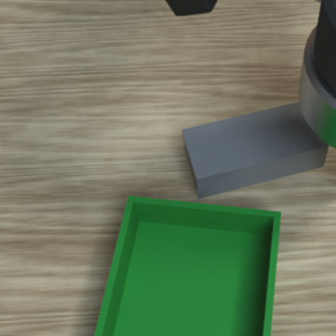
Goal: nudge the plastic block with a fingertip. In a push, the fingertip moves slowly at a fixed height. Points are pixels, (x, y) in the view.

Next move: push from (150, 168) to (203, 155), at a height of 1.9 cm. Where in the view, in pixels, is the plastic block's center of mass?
(254, 148)

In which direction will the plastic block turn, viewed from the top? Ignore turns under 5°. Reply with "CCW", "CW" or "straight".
straight
